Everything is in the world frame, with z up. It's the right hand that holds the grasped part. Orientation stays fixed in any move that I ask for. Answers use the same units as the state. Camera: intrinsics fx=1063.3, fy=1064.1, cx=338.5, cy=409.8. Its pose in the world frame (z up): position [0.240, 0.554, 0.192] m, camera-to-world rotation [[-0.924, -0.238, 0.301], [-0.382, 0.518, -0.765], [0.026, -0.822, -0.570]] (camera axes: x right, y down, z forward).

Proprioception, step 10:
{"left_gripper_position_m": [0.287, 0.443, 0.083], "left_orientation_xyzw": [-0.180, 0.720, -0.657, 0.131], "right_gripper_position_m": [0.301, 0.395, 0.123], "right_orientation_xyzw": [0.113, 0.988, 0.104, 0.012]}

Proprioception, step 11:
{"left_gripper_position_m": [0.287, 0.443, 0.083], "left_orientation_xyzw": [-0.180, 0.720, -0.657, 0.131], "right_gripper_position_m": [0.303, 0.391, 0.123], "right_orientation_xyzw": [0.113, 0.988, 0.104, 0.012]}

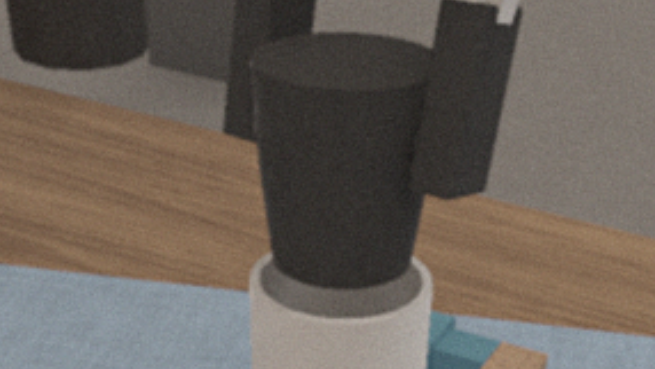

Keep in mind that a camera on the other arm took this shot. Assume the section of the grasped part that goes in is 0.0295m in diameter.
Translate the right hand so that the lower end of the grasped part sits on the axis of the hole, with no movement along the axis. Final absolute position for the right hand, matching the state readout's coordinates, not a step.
[0.303, 0.391, 0.123]

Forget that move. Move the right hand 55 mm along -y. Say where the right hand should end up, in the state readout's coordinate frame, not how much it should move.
[0.303, 0.336, 0.123]
